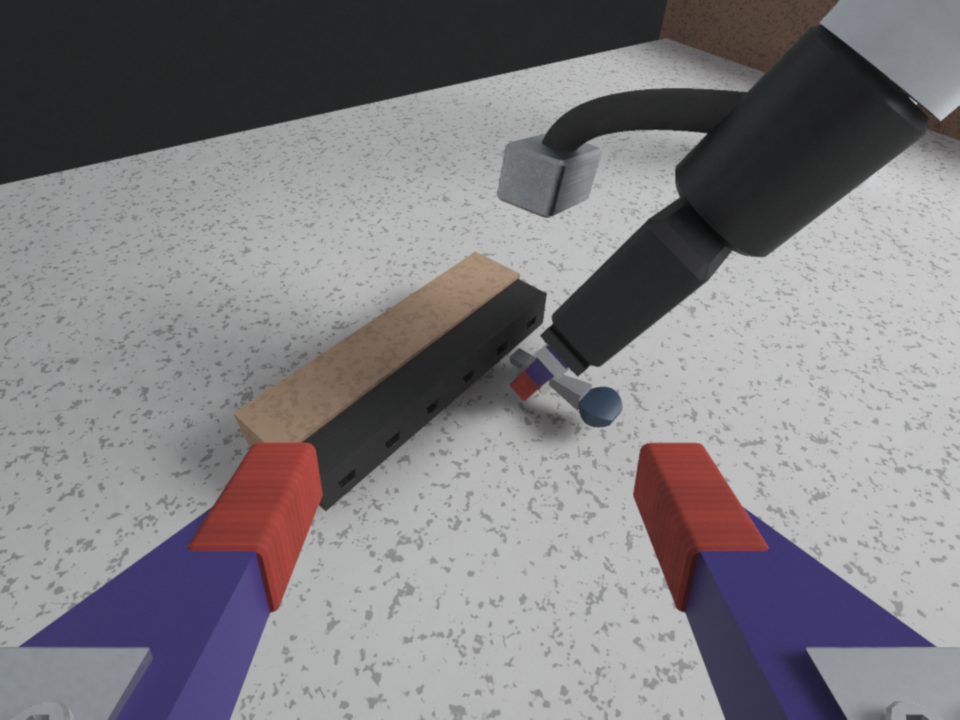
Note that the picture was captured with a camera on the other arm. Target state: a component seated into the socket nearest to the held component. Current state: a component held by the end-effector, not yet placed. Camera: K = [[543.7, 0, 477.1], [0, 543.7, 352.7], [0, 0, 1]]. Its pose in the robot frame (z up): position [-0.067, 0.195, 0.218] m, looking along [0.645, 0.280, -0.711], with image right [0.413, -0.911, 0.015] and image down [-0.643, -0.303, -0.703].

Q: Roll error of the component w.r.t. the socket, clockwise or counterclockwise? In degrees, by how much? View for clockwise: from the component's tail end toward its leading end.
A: Hard to tell from this view: somewhere between 13 deg clockwise and 16 deg counterclockwise. A closer look or another angle would help.
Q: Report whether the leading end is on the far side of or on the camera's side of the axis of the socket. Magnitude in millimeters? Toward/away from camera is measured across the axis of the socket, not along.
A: camera's side, 0.1 mm
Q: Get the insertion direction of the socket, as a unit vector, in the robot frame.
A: [0.28, 0.96, 0.00]
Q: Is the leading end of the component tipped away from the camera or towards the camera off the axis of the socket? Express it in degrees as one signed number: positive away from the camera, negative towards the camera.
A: 0
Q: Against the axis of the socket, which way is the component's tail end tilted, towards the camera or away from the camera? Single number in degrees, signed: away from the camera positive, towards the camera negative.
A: 0
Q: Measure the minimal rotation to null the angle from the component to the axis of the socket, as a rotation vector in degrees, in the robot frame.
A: [0, 0, 0]
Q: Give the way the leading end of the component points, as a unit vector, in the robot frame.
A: [0.28, 0.96, -0.01]
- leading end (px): (514, 355)
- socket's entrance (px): (501, 348)
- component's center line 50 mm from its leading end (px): (597, 404)
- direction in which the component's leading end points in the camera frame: [-0.76, -0.46, 0.45]
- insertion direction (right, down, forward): [-0.76, -0.47, 0.45]
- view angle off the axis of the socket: 65 deg
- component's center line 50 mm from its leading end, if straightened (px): (596, 405)
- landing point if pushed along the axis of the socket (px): (501, 348)
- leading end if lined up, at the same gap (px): (514, 355)
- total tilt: 0 deg
